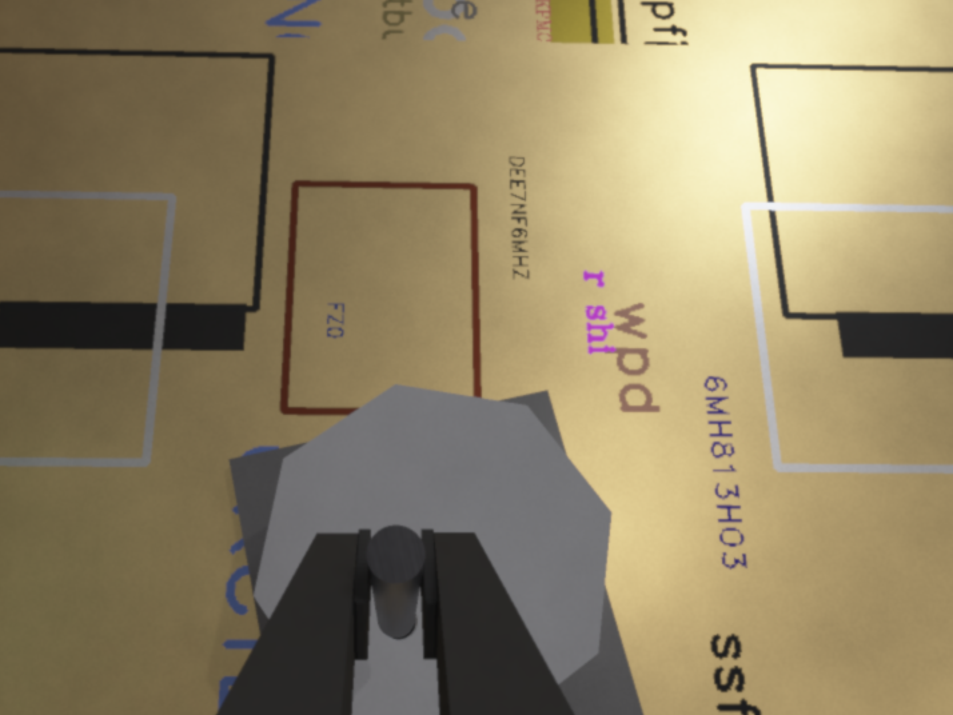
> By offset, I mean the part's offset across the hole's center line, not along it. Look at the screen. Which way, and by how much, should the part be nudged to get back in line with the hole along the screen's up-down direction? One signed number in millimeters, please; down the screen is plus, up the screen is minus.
-2.3 mm
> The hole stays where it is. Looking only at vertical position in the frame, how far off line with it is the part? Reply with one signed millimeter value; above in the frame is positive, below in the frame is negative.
-2.3 mm
